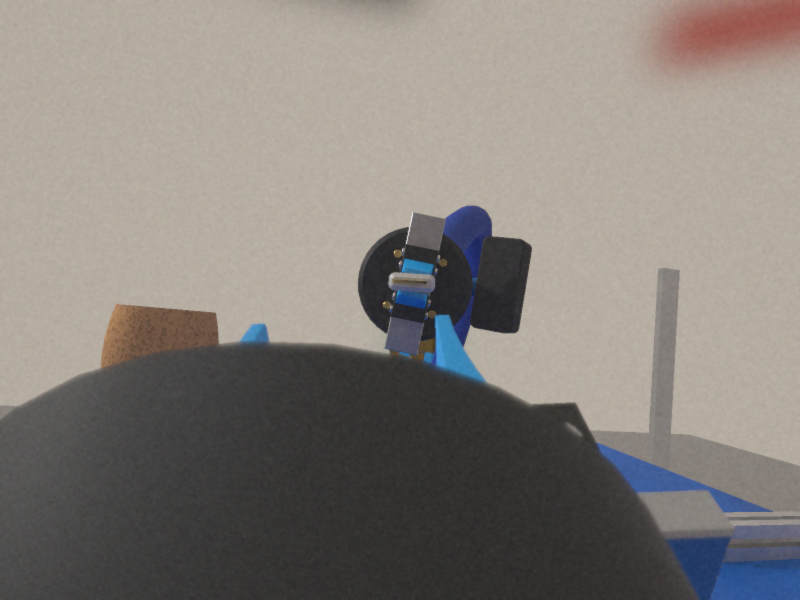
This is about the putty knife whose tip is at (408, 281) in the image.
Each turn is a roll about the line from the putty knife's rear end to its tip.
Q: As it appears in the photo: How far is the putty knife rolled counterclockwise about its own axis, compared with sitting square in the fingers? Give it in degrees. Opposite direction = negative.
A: 8
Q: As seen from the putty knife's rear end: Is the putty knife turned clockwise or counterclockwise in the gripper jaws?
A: clockwise
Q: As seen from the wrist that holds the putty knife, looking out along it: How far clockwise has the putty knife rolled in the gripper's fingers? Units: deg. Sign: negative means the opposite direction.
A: 8
